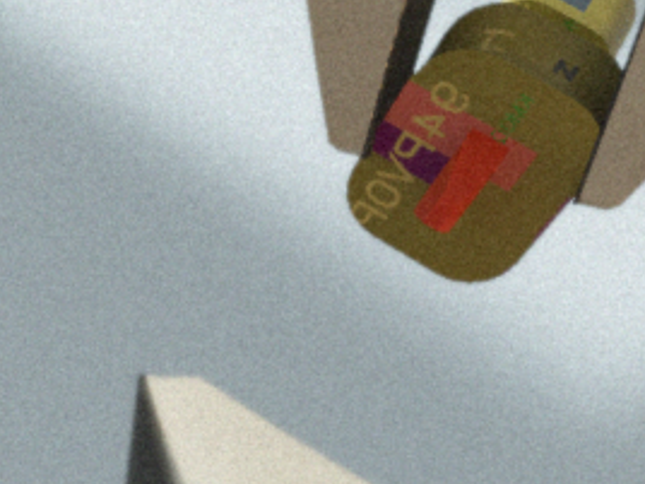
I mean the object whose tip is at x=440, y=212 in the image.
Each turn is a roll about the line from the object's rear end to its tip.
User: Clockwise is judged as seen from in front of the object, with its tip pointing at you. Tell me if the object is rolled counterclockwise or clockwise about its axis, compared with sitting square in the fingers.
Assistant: Clockwise
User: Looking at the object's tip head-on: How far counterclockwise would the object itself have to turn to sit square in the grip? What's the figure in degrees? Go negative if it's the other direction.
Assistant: 19.6
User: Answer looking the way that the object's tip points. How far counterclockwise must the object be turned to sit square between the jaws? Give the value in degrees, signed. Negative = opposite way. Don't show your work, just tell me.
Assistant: -19.6
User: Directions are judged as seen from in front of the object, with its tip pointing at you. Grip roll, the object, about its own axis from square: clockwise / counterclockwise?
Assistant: Clockwise
